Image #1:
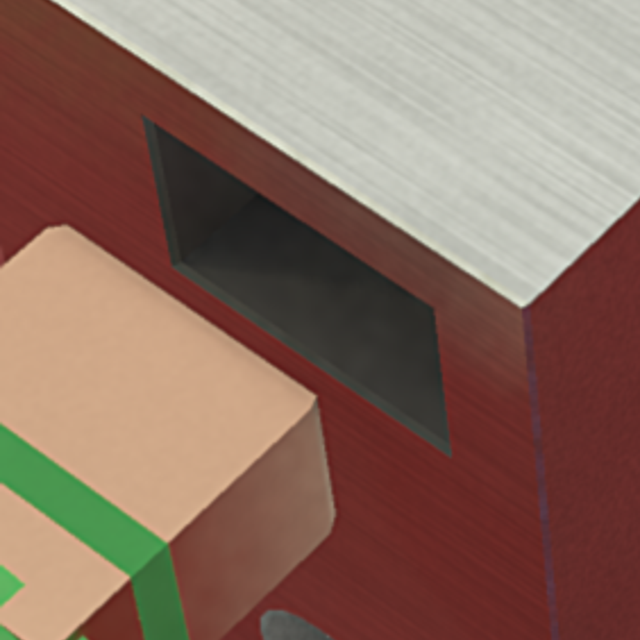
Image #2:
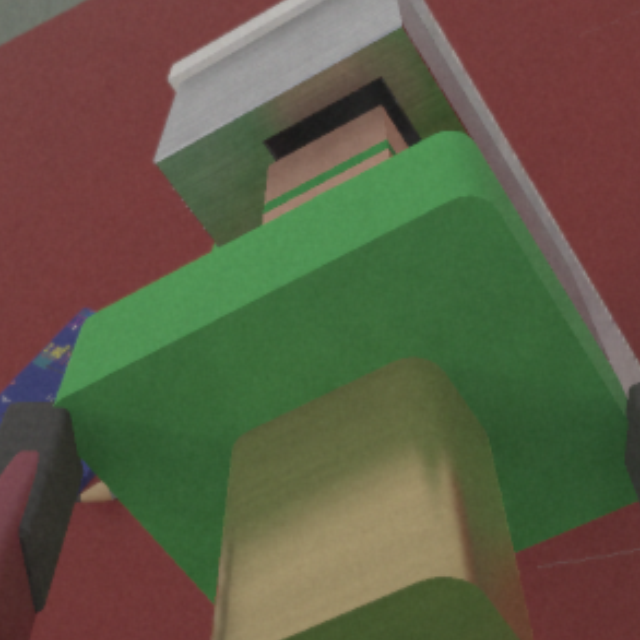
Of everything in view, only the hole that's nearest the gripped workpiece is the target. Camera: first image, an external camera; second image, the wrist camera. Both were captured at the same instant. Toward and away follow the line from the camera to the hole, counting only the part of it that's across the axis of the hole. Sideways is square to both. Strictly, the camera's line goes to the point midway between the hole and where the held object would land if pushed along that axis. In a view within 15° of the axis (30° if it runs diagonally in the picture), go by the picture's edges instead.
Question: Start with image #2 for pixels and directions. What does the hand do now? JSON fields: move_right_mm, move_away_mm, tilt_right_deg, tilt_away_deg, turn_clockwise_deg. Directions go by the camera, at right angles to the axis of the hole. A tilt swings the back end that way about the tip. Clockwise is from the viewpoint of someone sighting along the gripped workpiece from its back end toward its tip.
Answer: {"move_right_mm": 0.2, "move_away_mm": 0.9, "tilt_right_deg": 0, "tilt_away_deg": 0, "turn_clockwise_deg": 0}
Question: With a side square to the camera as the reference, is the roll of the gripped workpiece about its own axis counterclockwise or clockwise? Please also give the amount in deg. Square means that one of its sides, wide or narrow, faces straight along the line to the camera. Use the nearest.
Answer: counterclockwise, 28°
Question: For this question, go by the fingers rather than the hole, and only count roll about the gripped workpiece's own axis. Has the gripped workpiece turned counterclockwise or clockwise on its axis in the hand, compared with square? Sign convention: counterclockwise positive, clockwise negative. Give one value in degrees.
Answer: 29
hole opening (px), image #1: (297, 286)
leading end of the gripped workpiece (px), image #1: (201, 370)
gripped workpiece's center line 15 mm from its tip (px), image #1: (42, 514)
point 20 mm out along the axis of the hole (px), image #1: (92, 473)
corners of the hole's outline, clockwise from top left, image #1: (147, 122), (429, 309), (445, 450), (175, 266)
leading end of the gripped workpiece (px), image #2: (344, 163)
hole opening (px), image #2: (343, 143)
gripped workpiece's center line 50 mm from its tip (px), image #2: (353, 338)
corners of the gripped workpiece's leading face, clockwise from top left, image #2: (272, 163), (379, 105), (415, 162), (310, 217)
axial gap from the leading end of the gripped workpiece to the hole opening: 9.7 mm
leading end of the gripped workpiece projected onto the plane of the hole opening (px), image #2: (342, 139)
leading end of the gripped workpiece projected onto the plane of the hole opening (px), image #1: (299, 281)
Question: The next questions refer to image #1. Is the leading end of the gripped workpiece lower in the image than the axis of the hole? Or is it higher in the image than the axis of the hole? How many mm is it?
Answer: higher, 0.2 mm
